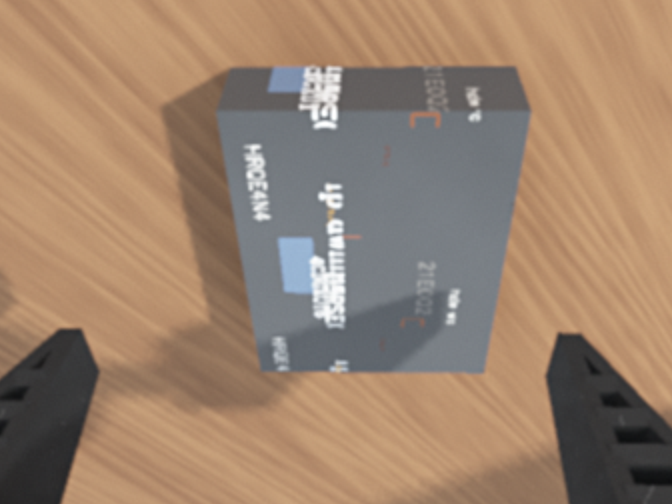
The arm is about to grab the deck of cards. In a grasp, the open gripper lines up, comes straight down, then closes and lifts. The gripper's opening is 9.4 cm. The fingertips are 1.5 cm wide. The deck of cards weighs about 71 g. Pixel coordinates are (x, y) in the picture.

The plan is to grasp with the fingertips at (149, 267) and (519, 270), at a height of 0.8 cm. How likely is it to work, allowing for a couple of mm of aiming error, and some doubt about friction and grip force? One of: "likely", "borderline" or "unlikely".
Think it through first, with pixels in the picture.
Way in: clear.
The fingers overlap it by 0.9 cm from their tips.
Width at the pads: 6.0 cm
Once gripped, the pads press on it head-on.
Weight: about 71 g
Center of mass: (372, 238), 1.1 cm horizontally from the middle of where it's gripped
The pads can hold that.
Answer: likely
